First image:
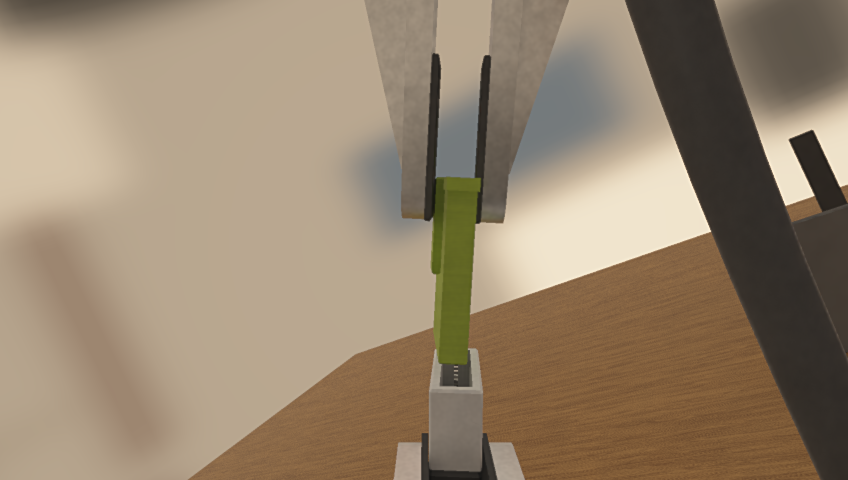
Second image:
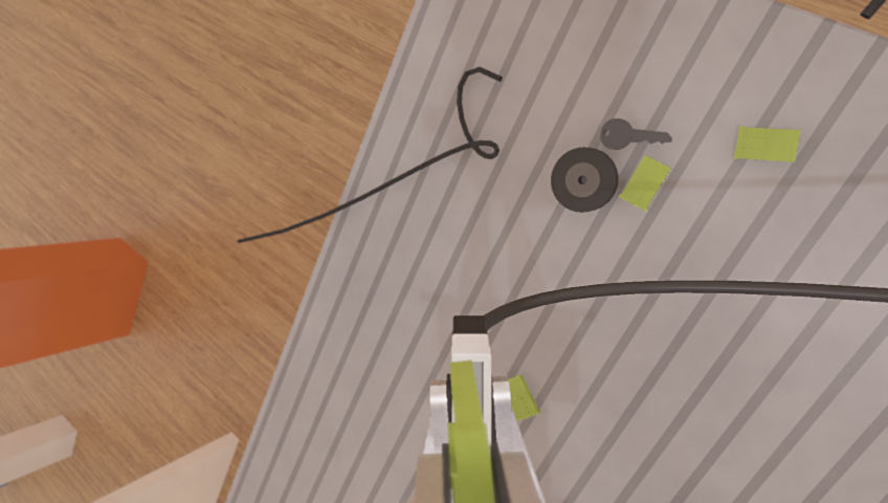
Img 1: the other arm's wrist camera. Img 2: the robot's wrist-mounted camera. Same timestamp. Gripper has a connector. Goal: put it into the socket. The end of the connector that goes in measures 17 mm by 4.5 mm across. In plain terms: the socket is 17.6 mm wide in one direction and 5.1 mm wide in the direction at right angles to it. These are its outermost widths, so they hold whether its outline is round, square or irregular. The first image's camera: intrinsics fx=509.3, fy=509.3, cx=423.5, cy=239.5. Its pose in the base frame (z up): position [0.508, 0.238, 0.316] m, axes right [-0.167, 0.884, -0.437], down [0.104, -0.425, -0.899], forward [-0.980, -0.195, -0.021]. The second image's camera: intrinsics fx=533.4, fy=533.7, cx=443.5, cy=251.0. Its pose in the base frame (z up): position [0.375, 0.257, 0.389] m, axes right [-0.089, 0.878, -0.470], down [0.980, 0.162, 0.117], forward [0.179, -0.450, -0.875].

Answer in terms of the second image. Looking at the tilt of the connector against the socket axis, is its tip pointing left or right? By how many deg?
left, 3 degrees
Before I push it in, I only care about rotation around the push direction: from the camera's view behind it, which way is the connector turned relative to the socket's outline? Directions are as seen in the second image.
Counterclockwise
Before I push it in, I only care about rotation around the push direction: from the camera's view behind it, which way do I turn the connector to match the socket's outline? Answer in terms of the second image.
Clockwise
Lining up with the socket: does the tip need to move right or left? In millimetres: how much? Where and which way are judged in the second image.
right, 1.3 mm
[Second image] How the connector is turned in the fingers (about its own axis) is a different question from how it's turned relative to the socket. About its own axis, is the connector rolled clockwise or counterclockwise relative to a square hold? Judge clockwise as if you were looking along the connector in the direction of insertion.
counterclockwise
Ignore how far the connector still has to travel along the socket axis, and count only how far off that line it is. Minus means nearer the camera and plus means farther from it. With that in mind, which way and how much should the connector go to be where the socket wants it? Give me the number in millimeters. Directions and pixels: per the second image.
+1.8 mm
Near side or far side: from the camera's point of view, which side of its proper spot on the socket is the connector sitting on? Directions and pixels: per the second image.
Near side
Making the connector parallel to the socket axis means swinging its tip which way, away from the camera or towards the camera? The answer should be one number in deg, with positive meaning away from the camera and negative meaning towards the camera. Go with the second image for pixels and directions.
0
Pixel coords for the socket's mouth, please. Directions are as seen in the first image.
(456, 366)
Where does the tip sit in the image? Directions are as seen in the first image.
(448, 347)
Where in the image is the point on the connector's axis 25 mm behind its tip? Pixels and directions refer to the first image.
(456, 202)
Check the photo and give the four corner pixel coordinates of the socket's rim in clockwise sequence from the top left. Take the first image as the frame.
(442, 349), (469, 350), (472, 387), (439, 386)
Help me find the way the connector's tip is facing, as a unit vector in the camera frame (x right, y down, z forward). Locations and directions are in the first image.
[-0.05, 0.99, 0.11]
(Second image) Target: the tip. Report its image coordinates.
(465, 399)
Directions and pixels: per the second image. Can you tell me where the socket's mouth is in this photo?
(471, 401)
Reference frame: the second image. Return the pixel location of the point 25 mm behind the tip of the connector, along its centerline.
(474, 472)
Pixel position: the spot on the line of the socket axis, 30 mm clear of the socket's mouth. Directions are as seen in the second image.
(476, 490)
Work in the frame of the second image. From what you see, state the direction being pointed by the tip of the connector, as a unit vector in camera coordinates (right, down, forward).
[-0.02, -0.18, 0.98]
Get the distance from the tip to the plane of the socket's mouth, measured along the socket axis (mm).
2.7 mm
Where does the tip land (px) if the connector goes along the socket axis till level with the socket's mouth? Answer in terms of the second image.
(465, 393)
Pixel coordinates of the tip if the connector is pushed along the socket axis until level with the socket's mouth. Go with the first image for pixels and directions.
(448, 362)
